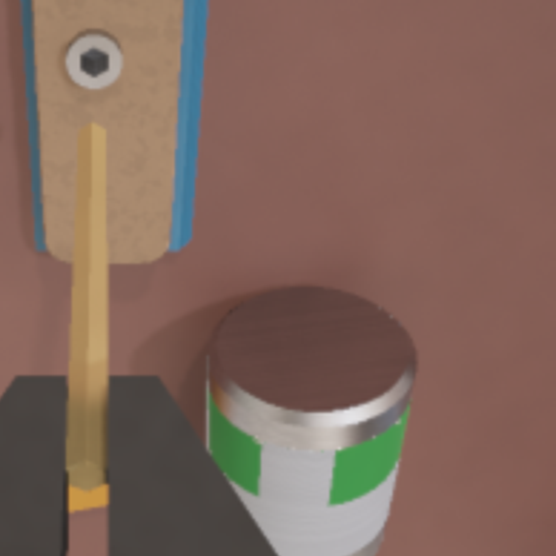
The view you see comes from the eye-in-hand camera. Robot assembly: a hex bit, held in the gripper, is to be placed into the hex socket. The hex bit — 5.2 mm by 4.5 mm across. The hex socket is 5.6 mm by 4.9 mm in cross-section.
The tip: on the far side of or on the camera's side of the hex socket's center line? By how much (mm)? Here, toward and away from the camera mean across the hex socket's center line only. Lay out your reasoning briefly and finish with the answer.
Tip at [92, 136], hex socket at [94, 62]
Gap along the axis ≈ 19.3 mm
Pushed straight in, it lands at [93, 79]
Its miss has a component of 16.6 px away from the camera
Scale that way ≈ 5.5 px/mm
Offset = 16.6 / 5.5 = 3.0 mm
So: 3.0 mm to the far side
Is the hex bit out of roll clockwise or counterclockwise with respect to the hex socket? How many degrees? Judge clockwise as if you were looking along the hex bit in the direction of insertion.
0°
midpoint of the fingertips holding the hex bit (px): [87, 395]
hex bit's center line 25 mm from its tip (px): [90, 226]
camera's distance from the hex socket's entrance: 18.3 cm
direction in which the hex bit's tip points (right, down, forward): [0.00, -0.71, 0.71]
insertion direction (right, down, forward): [0.00, -0.71, 0.71]
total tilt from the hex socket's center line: 0°
